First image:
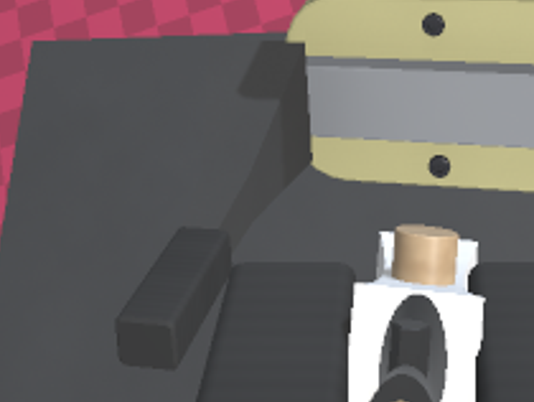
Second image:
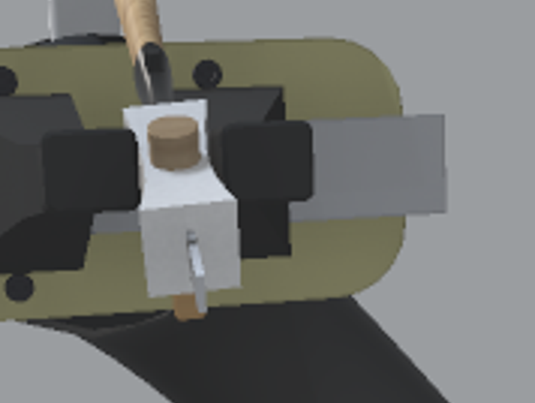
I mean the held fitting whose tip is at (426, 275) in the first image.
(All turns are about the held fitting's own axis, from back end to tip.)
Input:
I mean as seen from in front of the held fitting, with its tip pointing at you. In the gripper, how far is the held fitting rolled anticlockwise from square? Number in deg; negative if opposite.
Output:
5

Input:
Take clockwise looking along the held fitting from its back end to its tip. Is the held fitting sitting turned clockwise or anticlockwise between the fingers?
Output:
Clockwise

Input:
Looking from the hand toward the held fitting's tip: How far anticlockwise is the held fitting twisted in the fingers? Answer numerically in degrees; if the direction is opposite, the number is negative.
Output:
-5
